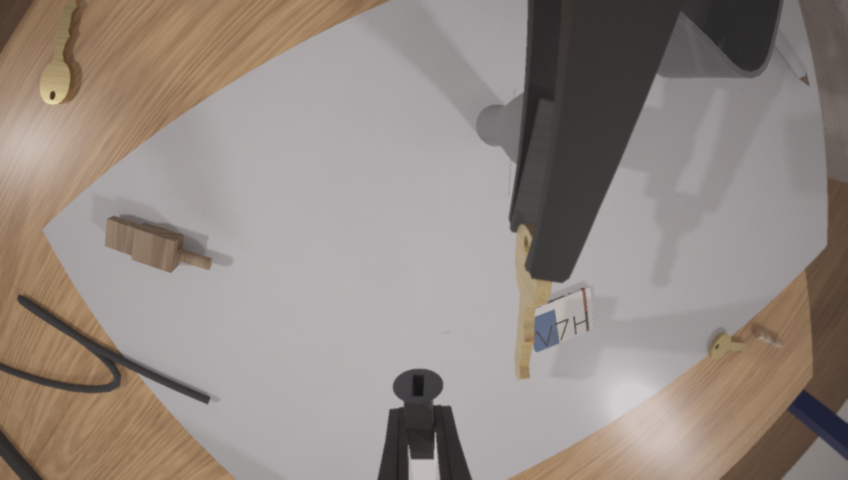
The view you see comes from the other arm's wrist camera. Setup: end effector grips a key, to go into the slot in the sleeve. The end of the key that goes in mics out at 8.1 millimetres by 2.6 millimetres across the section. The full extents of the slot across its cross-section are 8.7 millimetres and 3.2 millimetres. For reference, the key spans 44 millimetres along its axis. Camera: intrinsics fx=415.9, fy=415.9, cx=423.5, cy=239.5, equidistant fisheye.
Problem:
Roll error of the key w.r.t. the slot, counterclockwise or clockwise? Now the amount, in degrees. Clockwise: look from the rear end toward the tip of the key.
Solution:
counterclockwise, 5°

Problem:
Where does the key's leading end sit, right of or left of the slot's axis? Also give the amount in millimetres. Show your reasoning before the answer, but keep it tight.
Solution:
Tip at (521, 377), slot at (418, 385)
Gap along the axis ≈ 1.5 mm
Pushed straight in, it lands at (520, 381)
Its miss has a component of 103.0 px right
Scale that way ≈ 3.66 px/mm
Offset = 103.0 / 3.66 = 28.1 mm
Answer: right, 28.1 mm

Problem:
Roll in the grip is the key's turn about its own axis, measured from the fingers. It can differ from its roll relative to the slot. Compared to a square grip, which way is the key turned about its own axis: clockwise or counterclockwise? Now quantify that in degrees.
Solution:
counterclockwise, 5°

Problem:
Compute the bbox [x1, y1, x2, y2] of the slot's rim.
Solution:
[411, 374, 424, 396]

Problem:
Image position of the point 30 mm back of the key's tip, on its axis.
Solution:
(530, 283)

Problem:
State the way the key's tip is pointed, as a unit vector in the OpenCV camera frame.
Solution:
[0.05, 0.91, 0.42]

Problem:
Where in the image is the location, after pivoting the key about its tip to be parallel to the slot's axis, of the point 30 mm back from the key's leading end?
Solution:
(530, 283)
